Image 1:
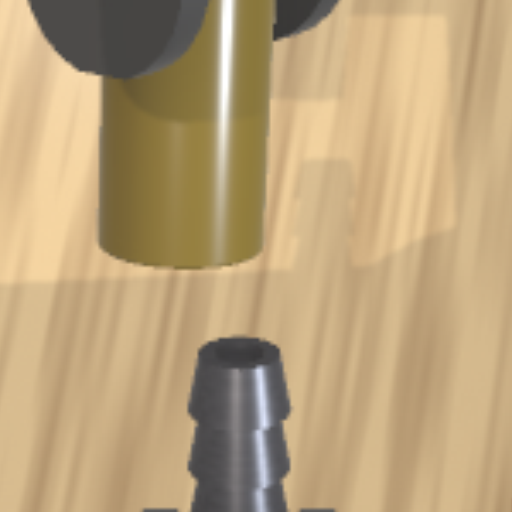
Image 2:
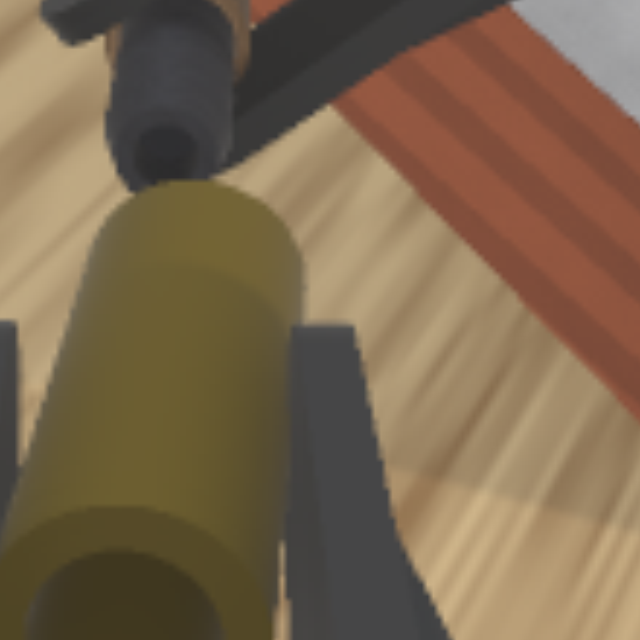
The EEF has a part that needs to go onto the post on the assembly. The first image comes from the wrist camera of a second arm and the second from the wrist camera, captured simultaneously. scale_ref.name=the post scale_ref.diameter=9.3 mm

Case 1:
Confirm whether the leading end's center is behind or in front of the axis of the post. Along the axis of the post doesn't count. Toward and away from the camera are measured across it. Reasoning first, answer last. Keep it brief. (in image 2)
Image 2: leading end at (196, 280), post at (165, 156)
Image 1: leading end at (180, 245), post at (239, 352)
Let g be the gap along the axis, d the offset away from image 2's camera, and s the offset to the right in image 2
s ≈ 2.7 mm
In image 2 it looks 7.8 mm out along the axis: 0.39 g + 0.92 d - 0.02 s = 7.8
In image 1 it looks 9.2 mm out along the axis: 0.92 g + 0.27 d - 0.29 s = 9.2
Solving: g = 9.5 mm, d = 4.5 mm
=> behind

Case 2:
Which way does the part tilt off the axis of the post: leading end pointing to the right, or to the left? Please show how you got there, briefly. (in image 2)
Leading end at (196, 280)
30 mm back along its center line: (144, 537)
If it were straight, that would be at (181, 538)
The difference has a component of 36.5 px to the left
At about 19.14 px/mm, that's 36.5 / 19.14 = 1.9 mm
Its back end leans asin(1.9 / 30) = 4° that way, so its leading end points to the right
=> right
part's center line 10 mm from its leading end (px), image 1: (184, 133)
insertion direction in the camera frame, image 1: [0.00, 0.97, 0.24]
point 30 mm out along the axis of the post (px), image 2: (144, 366)
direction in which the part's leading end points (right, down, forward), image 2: [0.08, -0.22, 0.97]
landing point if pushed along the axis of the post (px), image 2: (199, 219)
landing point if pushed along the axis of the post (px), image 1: (181, 347)

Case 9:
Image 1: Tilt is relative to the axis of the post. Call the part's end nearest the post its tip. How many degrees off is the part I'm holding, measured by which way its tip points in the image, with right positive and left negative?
-2°

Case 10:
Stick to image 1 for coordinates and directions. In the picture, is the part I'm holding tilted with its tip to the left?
Yes
